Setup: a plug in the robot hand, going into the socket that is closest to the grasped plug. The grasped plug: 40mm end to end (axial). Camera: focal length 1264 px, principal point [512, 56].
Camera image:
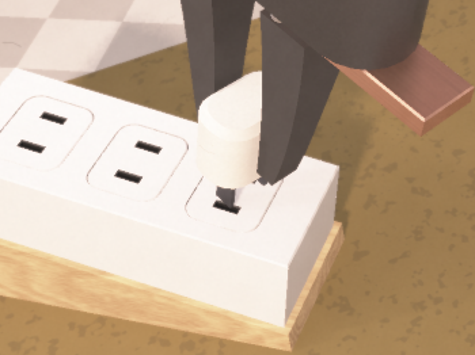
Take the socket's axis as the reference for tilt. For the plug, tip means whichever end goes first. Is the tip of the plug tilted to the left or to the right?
The tip is tilted to the left.
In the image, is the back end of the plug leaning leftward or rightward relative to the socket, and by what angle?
Rightward, 3°
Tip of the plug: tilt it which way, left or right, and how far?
3° to the right
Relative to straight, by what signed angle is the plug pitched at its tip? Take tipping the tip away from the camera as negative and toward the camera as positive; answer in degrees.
-3°
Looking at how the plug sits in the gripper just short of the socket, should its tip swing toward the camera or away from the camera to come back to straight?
Its tip should swing 3° toward the camera.
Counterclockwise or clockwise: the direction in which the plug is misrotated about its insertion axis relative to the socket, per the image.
clockwise
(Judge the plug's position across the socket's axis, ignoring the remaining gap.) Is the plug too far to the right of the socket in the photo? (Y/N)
Y
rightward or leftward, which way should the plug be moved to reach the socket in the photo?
leftward
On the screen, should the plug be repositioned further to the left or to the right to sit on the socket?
It should be repositioned further to the left.
